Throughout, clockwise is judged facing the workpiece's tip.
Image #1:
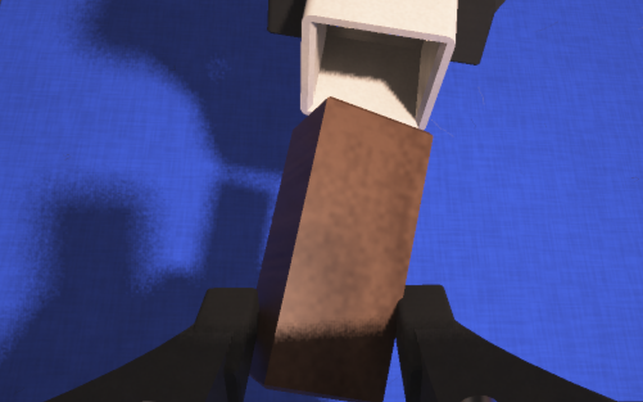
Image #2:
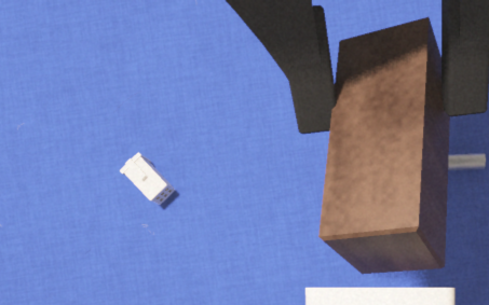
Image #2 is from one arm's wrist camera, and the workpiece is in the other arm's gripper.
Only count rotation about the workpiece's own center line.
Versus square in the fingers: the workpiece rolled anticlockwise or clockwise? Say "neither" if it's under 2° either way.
anticlockwise
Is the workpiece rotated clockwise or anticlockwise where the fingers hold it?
anticlockwise
